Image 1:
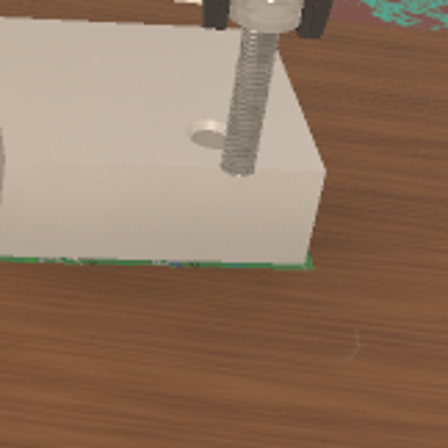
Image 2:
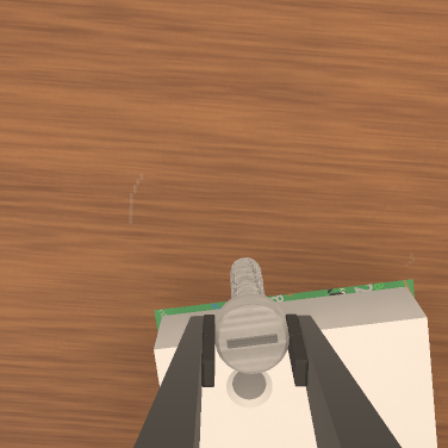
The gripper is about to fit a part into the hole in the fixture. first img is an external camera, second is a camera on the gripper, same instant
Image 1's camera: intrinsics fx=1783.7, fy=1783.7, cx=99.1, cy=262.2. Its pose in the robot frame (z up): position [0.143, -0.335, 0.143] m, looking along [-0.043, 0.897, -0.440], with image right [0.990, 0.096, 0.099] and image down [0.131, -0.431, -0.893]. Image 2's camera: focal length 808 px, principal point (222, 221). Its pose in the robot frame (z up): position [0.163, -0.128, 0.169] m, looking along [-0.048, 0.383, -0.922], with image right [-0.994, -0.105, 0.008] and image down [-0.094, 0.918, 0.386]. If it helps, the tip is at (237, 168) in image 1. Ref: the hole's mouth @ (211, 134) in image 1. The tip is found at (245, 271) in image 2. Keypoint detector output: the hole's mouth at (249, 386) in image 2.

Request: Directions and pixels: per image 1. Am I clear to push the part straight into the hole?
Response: Not yet. Move the part 5 mm left and 29 mm away from the camera. Then guide it straight in.

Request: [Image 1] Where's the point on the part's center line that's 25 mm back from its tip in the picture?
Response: (260, 33)

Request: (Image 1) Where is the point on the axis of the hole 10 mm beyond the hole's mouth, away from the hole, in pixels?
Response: (220, 87)

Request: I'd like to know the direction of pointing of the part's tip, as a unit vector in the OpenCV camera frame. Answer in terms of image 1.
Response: [-0.10, 0.82, 0.56]

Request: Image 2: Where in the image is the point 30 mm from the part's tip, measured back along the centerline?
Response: (251, 331)

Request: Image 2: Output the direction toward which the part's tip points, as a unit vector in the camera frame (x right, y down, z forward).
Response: [0.00, -0.25, 0.97]

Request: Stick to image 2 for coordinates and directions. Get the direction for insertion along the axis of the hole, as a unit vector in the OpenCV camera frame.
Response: [0.01, -0.23, 0.97]

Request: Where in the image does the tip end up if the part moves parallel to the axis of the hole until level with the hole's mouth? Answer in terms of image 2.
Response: (244, 255)

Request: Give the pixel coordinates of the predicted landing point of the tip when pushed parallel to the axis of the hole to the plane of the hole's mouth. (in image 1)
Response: (226, 225)
